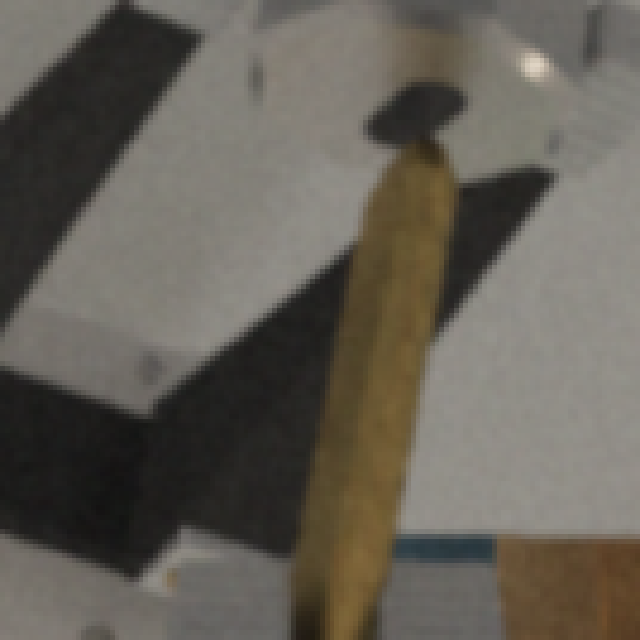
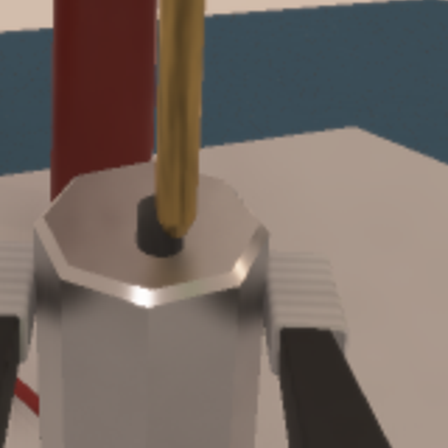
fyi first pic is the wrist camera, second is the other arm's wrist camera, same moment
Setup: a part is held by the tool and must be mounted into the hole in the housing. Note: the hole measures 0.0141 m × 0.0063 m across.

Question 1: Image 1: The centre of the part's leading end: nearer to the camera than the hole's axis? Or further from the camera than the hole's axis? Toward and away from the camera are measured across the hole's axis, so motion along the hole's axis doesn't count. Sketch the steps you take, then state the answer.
Image 1: leading end at x=418, y=154, hole at x=414, y=116
Image 2: leading end at x=175, y=218, hole at x=160, y=224
Let g be the gap along the axis, d the offset away from image 1's camera, and s the offset to the right in image 1
s ≈ 1.0 mm
In image 1 it looks 3.5 mm out along the axis: 0.86 g + 0.51 d = 3.5
In image 2 it looks 0.8 mm out along the axis: 0.81 g - 0.54 d + 0.24 s = 0.8
Solving: g = 2.5 mm, d = 2.7 mm
=> Further
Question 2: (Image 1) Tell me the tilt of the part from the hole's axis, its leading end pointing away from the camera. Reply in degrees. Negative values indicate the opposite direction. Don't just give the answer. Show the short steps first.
If it were straight, the part would be seen about 61° from end-on
It's seen about 63° from end-on
Its tail end leans 63 - 61 = 2° further from the camera, so its leading end points nearer to the camera
=> -2
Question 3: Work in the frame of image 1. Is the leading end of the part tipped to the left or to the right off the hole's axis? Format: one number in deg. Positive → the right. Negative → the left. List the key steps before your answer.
Leading end at x=418, y=154
30 mm back along its center line: x=361, y=458
If it were straight, that would be at x=368, y=454
The difference has a component of 6.4 px to the left
At about 11.65 px/mm, that's 6.4 / 11.65 = 0.5 mm
Its tail end leans asin(0.5 / 30) = 1° that way, so its leading end points to the right
=> +1
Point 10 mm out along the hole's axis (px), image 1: x=398, y=210
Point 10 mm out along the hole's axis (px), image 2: x=161, y=161
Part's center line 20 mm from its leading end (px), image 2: x=178, y=90
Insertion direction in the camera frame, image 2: [0.02, 0.91, 0.41]
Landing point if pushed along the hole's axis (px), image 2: x=174, y=234
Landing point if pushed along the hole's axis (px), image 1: x=421, y=131
